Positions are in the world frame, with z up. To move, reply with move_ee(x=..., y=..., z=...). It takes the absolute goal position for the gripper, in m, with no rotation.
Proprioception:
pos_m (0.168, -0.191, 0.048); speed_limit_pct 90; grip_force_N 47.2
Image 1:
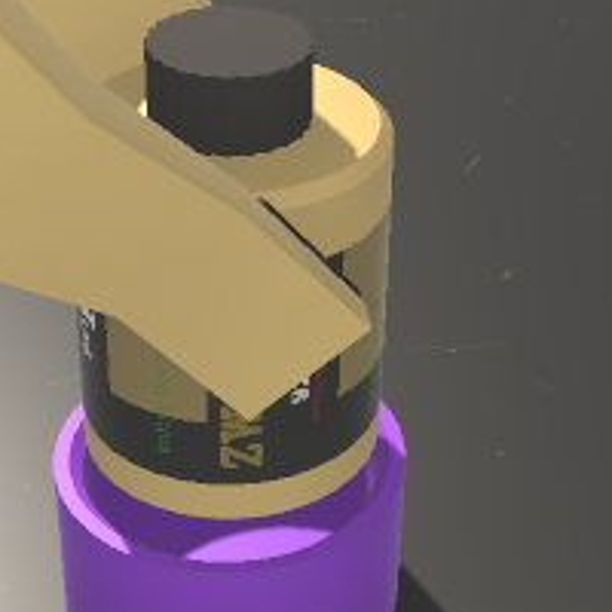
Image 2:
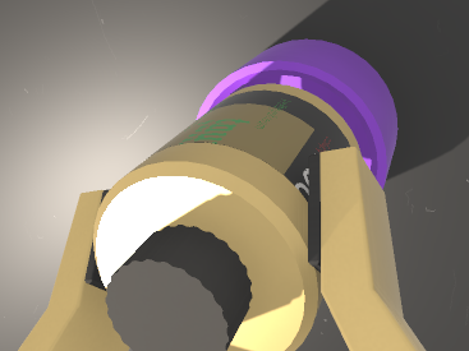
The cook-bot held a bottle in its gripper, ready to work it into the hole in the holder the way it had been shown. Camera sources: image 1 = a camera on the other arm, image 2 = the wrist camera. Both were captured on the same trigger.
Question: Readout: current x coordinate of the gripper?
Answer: 0.168 m
